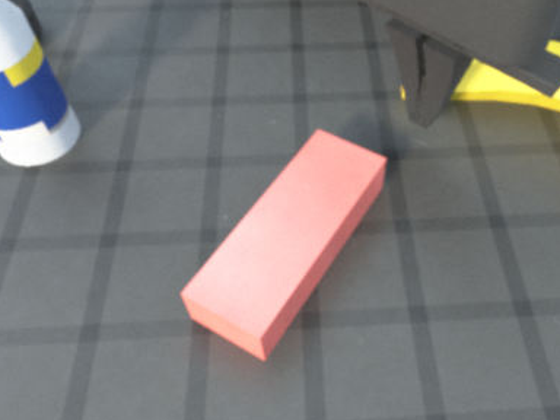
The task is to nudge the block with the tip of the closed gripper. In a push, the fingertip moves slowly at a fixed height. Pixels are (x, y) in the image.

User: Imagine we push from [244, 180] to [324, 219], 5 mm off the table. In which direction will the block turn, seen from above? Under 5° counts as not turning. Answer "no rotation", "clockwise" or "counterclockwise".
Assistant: clockwise
